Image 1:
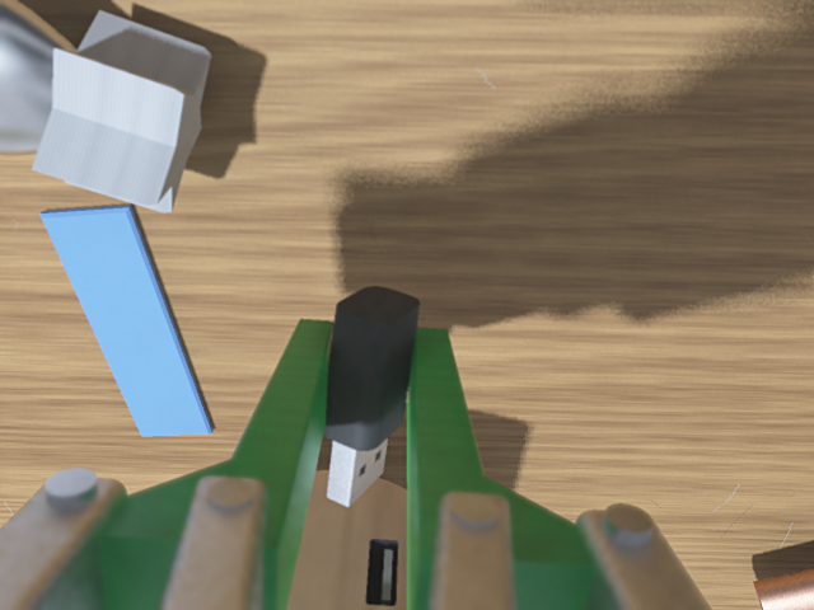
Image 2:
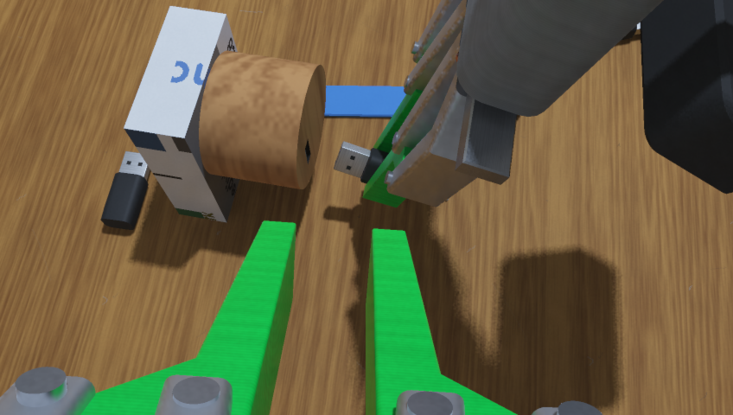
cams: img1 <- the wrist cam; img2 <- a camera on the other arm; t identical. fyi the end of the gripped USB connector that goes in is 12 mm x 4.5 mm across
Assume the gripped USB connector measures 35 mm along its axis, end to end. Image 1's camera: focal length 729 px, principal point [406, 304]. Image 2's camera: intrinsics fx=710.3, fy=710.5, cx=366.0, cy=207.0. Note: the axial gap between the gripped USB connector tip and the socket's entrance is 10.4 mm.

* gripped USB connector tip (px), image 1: [355, 485]
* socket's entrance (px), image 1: [382, 571]
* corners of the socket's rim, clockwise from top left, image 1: [369, 538], [398, 540], [396, 606], [365, 604]
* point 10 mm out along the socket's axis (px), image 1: [385, 536]
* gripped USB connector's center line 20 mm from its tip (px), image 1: [368, 385]
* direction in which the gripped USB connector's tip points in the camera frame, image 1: [-0.13, 0.91, 0.39]
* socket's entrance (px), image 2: [307, 151]
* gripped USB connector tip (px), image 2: [338, 155]
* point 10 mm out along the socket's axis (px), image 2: [332, 155]
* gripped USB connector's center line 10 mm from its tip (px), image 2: [361, 163]
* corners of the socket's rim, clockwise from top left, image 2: [307, 138], [310, 153], [307, 165], [304, 149]
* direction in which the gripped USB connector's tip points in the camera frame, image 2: [-0.94, -0.31, -0.12]
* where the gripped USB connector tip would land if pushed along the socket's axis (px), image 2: [313, 151]
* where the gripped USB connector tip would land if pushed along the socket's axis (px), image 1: [353, 521]

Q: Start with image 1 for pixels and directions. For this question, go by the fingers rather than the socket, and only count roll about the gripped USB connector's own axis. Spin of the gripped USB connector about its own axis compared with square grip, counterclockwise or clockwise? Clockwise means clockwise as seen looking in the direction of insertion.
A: clockwise

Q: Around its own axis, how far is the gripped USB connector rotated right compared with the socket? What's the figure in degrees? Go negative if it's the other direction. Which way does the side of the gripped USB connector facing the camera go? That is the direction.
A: -27.9

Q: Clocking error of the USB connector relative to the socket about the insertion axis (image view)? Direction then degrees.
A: CW 27.9 deg

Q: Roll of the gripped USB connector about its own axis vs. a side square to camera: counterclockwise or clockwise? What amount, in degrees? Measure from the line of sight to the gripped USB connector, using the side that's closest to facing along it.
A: 26.8° clockwise

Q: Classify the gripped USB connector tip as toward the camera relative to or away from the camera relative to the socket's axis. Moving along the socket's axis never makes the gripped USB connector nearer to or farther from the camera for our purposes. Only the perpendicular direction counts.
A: away

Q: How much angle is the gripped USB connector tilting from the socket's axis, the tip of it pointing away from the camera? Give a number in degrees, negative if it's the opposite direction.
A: -14.4

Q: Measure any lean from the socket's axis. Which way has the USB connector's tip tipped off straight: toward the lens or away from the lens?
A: Toward the lens, by 14.4°.

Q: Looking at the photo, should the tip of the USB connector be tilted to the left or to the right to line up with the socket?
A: To the right.

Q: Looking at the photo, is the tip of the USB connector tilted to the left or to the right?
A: To the left.
